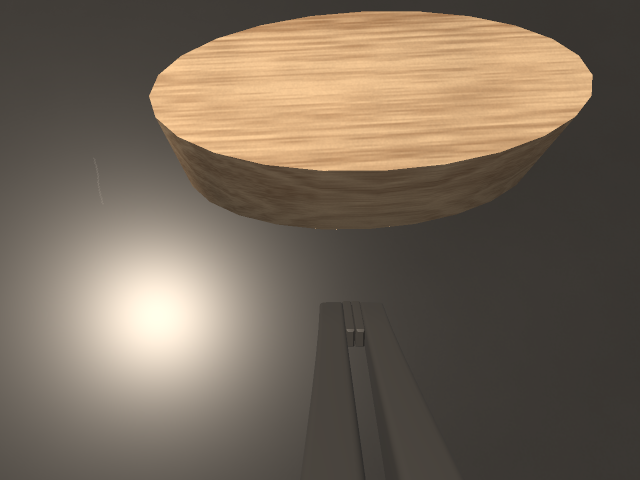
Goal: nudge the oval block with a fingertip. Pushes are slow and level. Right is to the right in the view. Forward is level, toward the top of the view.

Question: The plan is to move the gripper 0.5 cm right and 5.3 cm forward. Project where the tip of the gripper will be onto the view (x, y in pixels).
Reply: [362, 147]

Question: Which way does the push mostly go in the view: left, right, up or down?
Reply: up

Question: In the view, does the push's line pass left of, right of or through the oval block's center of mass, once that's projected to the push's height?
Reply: Through it

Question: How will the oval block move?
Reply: It slides along with almost no turn.
